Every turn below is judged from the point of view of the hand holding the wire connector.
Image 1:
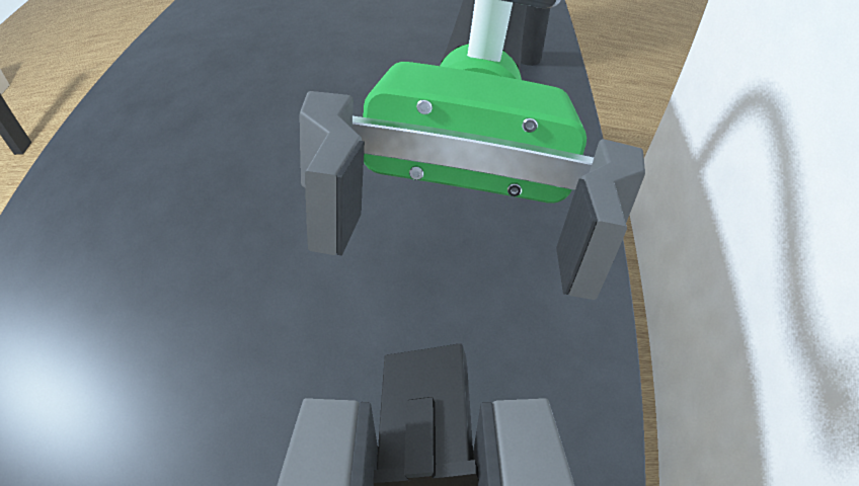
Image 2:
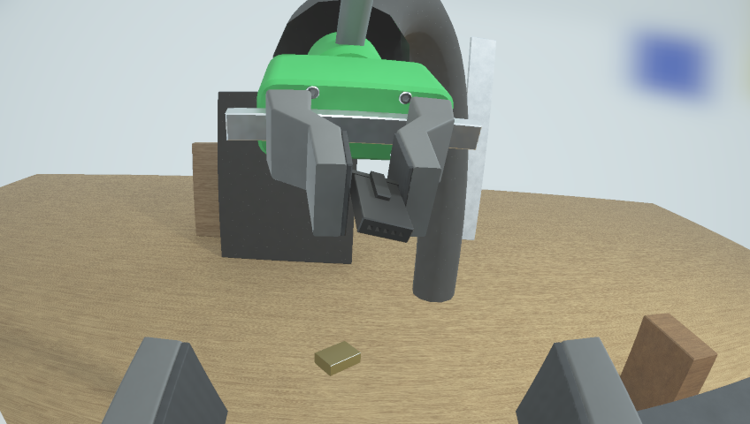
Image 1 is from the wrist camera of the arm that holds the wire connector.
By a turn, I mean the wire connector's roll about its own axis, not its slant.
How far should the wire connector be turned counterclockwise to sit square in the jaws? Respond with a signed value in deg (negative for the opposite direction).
-14
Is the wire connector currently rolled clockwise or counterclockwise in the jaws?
Counterclockwise
